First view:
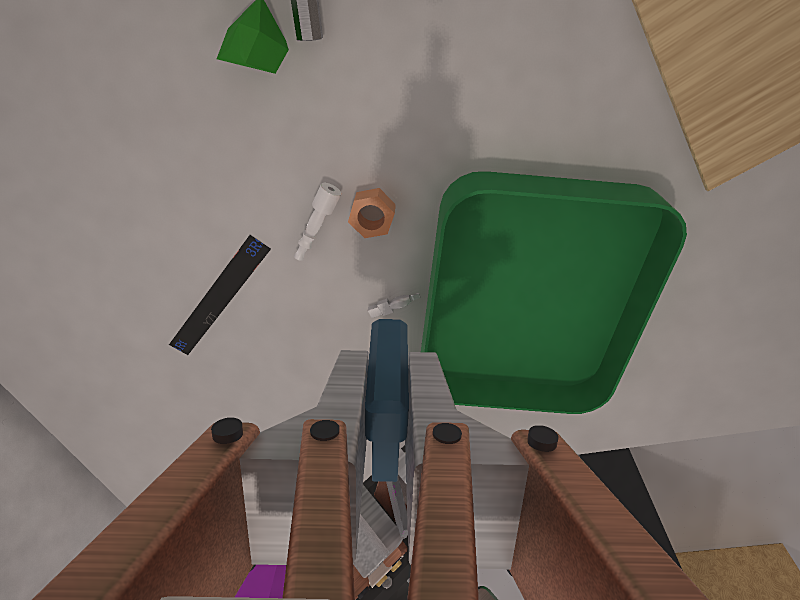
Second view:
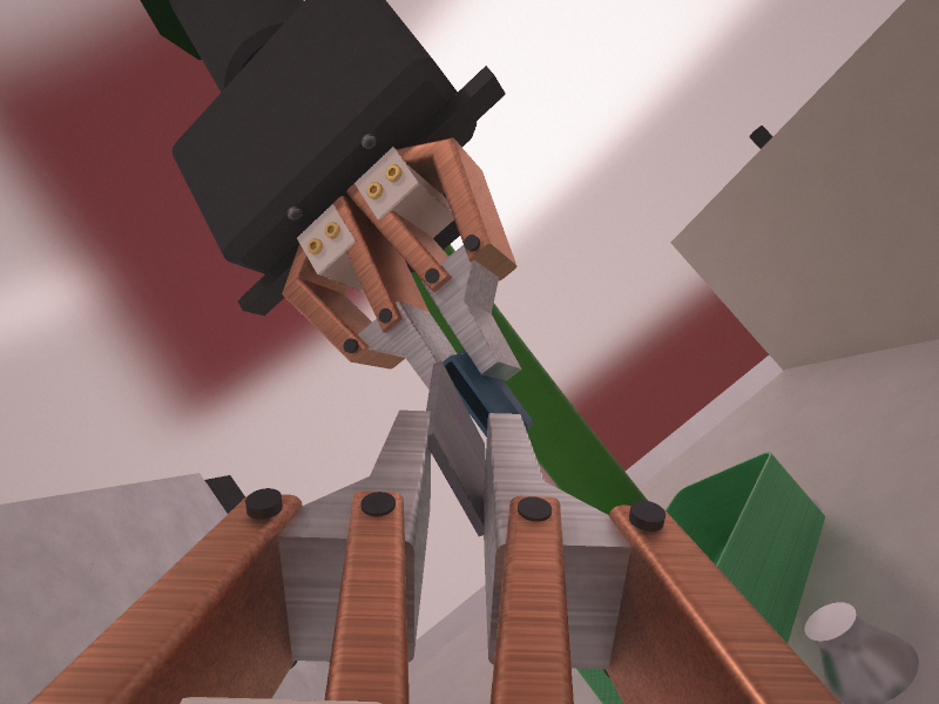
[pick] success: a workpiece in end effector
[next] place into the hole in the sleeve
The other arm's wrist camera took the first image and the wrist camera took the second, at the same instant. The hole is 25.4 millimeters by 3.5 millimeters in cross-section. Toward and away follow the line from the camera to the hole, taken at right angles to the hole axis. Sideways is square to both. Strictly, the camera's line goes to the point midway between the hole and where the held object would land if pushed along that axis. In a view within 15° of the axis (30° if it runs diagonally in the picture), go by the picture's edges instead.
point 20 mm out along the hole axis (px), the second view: (450, 413)

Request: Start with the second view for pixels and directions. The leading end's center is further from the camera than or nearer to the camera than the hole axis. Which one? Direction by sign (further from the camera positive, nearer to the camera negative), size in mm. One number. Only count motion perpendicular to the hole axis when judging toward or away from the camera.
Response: -3.1
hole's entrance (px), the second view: (473, 401)

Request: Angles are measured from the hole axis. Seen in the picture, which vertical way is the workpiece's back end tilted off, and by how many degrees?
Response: Down, 25°
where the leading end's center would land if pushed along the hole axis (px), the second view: (482, 394)
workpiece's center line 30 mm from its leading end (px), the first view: (393, 499)
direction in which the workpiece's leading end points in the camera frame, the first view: [0.03, -0.51, -0.86]

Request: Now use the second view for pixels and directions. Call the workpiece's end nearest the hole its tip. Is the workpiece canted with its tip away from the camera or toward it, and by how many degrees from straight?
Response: Tip away from the camera, 5°

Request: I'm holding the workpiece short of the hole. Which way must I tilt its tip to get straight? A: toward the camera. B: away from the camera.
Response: A
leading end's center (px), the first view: (396, 483)
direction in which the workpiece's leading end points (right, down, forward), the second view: [0.00, -0.38, 0.93]

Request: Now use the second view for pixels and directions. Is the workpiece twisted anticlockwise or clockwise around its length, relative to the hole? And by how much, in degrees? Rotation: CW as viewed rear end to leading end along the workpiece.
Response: clockwise, 16°

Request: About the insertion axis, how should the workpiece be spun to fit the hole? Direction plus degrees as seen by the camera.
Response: CCW 16°
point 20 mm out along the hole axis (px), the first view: (384, 481)

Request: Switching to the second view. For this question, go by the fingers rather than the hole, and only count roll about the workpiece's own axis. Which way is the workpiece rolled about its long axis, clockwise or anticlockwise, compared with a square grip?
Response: anticlockwise
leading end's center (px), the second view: (459, 404)
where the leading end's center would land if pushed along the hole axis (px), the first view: (398, 434)

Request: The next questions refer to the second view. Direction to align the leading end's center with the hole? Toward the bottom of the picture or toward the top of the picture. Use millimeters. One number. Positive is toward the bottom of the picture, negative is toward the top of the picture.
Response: 0.8

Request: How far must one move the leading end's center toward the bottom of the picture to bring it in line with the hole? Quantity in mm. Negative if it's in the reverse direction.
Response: 0.8
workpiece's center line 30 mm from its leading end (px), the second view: (457, 480)
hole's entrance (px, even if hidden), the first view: (386, 433)

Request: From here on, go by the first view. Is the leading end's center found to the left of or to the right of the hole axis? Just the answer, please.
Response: right

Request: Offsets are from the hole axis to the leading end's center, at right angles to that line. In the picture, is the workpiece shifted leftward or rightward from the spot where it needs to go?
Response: It's shifted rightward.
